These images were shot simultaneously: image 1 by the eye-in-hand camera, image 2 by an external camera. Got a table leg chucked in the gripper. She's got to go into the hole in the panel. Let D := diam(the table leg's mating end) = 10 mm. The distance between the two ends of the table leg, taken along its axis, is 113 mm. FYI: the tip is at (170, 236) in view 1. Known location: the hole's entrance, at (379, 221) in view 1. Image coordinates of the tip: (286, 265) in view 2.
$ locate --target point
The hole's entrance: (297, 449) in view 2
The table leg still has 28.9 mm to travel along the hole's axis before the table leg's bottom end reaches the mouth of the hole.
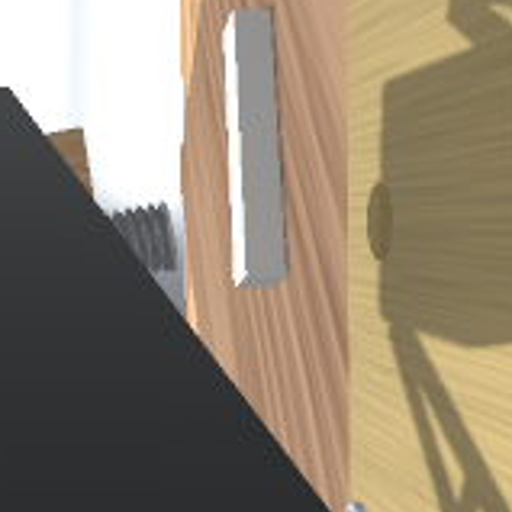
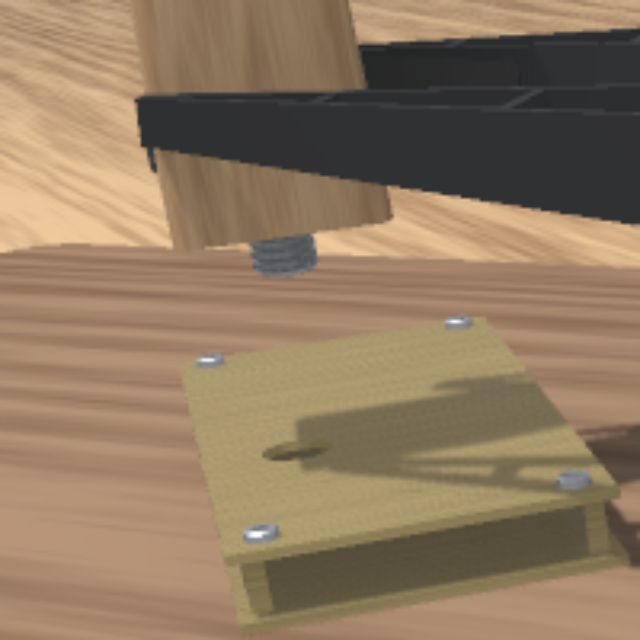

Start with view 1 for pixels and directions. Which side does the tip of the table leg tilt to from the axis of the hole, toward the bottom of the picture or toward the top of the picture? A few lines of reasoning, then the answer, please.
Tip at (170, 236)
10 mm back along its center line: (97, 246)
If it were straight, that would be at (97, 234)
The difference has a component of 12.6 px toward the bottom of the picture
At about 7.32 px/mm, that's 12.6 / 7.32 = 1.7 mm
Its back end leans asin(1.7 / 10) = 10° that way, so its tip points toward the top of the picture
Answer: Up
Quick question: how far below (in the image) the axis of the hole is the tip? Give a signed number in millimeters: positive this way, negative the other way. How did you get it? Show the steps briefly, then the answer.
Tip at (170, 236), hole at (379, 221)
Gap along the axis ≈ 28.9 mm
Pushed straight in, it lands at (388, 242)
Its miss has a component of 20.9 px toward the bottom of the picture
Scale that way ≈ 7.37 px/mm
Offset = 20.9 / 7.37 = 2.8 mm
Answer: 2.8
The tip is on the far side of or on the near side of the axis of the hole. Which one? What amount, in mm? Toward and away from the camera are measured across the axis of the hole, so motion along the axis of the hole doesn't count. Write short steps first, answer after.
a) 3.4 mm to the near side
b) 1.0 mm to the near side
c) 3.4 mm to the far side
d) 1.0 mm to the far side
View 1: tip at (170, 236), hole at (379, 221)
View 2: tip at (286, 265), hole at (297, 449)
Let g be the gap along the axis, d the offset away from view 1's camera, and s the offset downward in view 1
s ≈ 2.8 mm
In view 1 it looks 26.4 mm out along the axis: 0.95 g + 0.31 d = 26.4
In view 2 it looks 3.5 mm across the axis (right is positive): -1.0 d + 0.05 s = 3.5
Solving: g = 28.9 mm, d = -3.4 mm
Answer: a
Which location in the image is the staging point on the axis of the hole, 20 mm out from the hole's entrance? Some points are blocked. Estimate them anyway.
(232, 217)
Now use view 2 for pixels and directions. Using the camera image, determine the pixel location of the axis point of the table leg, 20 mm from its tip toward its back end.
(262, 135)
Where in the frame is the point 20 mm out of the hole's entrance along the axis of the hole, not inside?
(272, 323)
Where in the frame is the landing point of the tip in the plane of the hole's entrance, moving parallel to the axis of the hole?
(321, 450)
